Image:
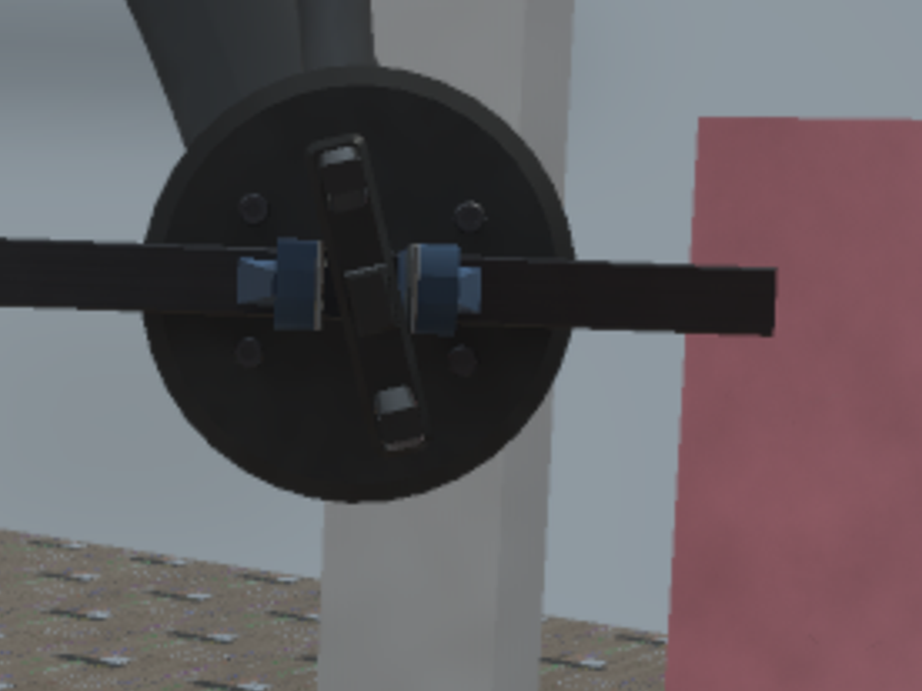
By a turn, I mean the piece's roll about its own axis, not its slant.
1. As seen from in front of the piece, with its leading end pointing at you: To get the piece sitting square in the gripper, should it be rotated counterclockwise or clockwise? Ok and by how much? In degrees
clockwise, 15.4°

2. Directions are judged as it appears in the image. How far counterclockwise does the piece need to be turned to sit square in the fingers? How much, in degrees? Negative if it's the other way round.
-15.4

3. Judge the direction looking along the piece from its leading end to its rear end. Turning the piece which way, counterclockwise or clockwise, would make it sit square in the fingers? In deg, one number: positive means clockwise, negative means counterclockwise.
15.4

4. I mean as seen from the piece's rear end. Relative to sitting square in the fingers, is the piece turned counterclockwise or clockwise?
clockwise
